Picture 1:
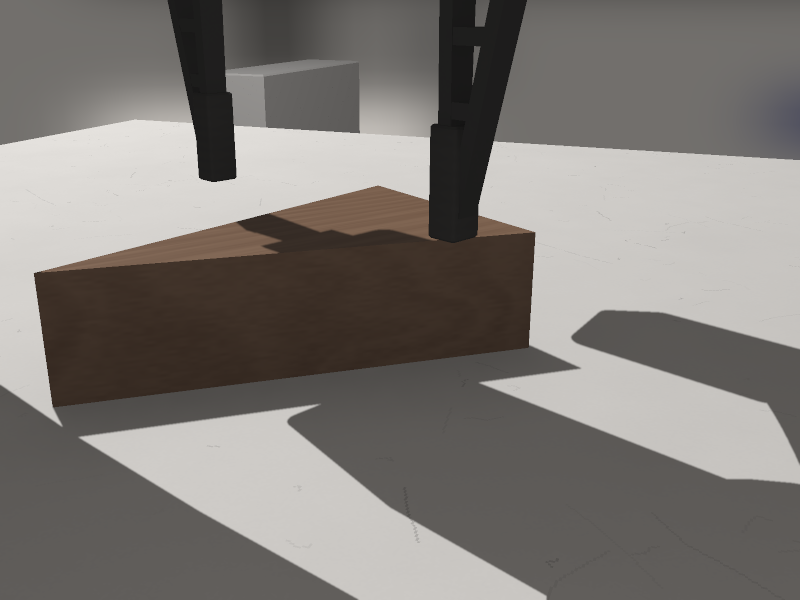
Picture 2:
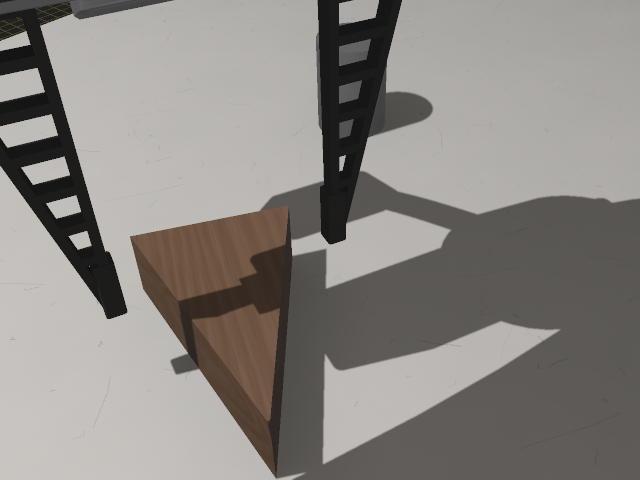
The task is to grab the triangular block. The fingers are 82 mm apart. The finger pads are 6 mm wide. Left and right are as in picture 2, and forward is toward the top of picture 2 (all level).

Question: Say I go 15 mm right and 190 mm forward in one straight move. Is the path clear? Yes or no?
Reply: No
